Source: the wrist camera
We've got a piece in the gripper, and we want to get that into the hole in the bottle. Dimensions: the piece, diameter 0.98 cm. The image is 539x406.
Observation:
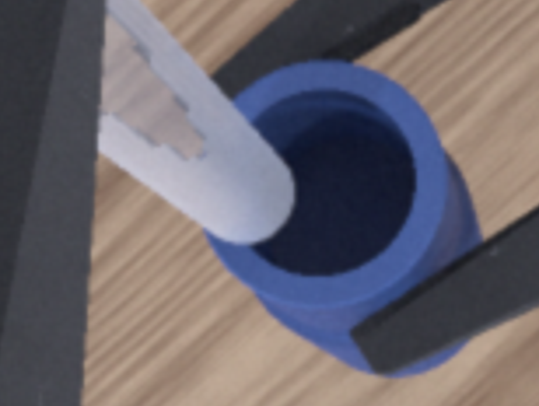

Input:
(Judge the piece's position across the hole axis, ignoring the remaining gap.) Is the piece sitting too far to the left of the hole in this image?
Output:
Yes

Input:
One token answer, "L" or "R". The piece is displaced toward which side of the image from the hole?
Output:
L

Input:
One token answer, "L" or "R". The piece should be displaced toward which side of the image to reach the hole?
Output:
R

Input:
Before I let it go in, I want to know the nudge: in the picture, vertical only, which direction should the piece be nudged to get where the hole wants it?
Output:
Up

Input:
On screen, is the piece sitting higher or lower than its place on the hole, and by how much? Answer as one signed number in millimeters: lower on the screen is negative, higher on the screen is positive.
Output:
-2.1 mm

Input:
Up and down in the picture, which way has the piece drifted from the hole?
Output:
Down
